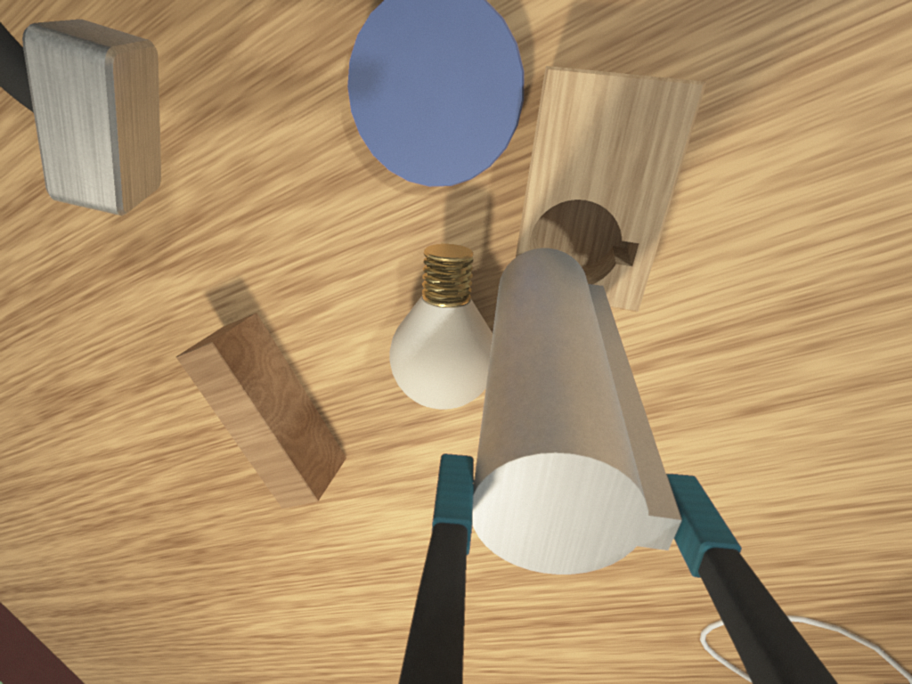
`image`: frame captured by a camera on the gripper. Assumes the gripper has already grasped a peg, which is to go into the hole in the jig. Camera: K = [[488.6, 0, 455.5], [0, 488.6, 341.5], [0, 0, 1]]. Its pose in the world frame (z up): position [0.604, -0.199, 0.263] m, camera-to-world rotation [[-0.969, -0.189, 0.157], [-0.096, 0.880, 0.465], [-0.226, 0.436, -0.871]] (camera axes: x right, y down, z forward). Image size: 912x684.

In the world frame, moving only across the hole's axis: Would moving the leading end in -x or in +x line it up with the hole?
-x
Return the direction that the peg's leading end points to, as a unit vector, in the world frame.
[0.11, -0.05, -0.99]
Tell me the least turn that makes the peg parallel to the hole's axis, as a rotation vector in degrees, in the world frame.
[3, 6, 0]
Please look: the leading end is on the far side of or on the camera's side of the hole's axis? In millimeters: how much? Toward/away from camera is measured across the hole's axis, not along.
20.9 mm to the far side
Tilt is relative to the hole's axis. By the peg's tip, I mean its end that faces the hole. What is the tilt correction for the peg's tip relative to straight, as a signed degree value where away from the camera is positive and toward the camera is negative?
+3°
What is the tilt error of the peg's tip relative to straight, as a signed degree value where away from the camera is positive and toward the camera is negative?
-3°
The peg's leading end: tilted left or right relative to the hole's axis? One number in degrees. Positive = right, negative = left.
-6
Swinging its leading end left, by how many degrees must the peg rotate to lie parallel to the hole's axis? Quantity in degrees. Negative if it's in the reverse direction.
-6
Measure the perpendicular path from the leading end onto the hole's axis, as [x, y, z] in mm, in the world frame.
[-10.7, -21.6, 0.0]
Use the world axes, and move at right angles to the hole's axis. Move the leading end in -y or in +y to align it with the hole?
-y
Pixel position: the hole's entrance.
(574, 245)
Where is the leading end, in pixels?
(542, 289)
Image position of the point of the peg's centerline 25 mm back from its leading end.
(544, 313)
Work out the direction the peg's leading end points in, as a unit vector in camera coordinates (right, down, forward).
[0.13, -0.50, 0.86]
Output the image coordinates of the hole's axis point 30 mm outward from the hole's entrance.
(573, 265)
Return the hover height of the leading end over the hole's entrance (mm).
6.6
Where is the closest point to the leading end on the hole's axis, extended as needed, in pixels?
(574, 249)
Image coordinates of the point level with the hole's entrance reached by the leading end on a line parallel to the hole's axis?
(543, 285)
